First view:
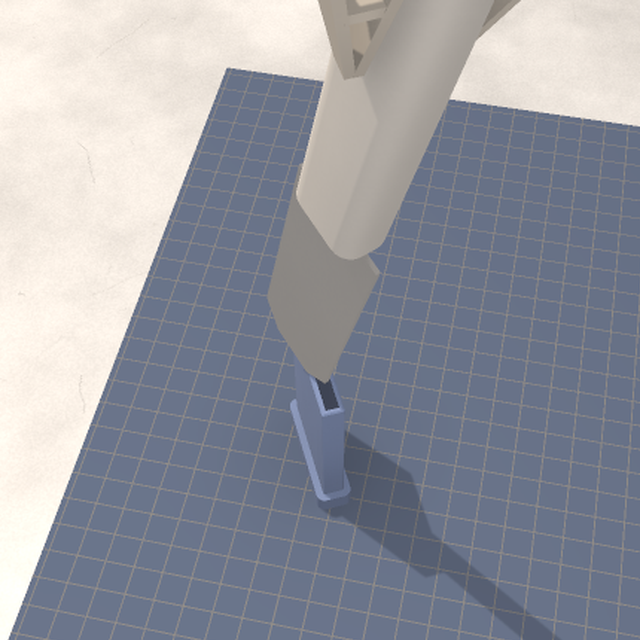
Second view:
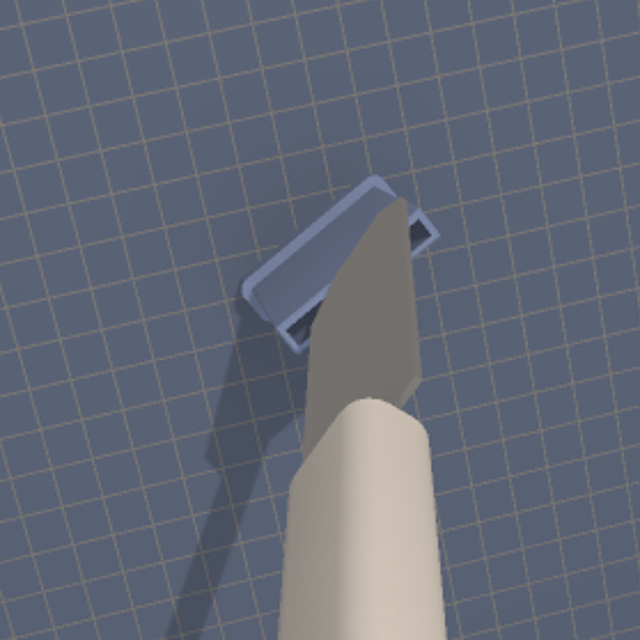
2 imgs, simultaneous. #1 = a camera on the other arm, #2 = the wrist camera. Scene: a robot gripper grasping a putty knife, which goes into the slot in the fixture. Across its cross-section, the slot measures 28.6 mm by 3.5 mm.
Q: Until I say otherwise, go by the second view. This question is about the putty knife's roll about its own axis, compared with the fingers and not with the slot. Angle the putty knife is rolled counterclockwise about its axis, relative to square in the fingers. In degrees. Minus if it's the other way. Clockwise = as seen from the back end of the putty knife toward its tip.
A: 12
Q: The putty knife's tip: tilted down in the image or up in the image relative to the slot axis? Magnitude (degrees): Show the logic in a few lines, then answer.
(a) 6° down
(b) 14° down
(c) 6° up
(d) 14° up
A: Tip at (357, 246)
50 mm back along its center line: (357, 384)
If it were straight, that would be at (419, 295)
The difference has a component of 90.7 px down in the image
At about 7.52 px/mm, that's 90.7 / 7.52 = 12.1 mm
Its back end leans asin(12.1 / 50) = 14° that way, so its tip points up in the image
=> d
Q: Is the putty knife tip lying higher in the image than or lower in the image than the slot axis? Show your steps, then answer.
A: Tip at (357, 246), slot at (358, 282)
Gap along the axis ≈ 2.8 mm
Pushed straight in, it lands at (354, 244)
Its miss has a component of 38.9 px up in the image
Scale that way ≈ 6.09 px/mm
Offset = 38.9 / 6.09 = 6.4 mm
=> higher
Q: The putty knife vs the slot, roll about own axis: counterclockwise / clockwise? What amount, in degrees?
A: counterclockwise, 20°
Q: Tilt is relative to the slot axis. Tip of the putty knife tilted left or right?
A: Right
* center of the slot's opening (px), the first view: (317, 362)
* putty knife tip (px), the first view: (293, 350)
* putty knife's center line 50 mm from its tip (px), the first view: (323, 264)
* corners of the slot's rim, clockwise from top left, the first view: (296, 320), (310, 317), (339, 407), (325, 410)
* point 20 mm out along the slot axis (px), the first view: (316, 315)
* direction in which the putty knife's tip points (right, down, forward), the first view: [-0.16, 0.28, 0.95]
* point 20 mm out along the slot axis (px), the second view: (379, 302)
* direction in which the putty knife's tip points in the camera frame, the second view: [0.00, -0.51, 0.86]
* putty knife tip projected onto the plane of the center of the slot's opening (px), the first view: (293, 356)
